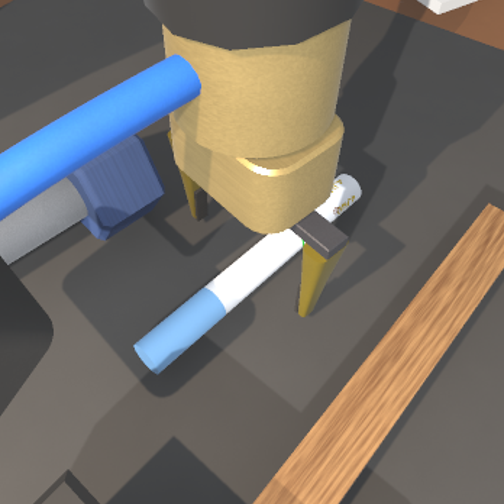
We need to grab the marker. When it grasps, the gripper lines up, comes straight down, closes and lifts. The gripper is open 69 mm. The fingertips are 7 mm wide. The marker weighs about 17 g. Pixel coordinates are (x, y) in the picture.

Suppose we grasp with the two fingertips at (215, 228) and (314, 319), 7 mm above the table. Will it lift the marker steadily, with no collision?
Yes
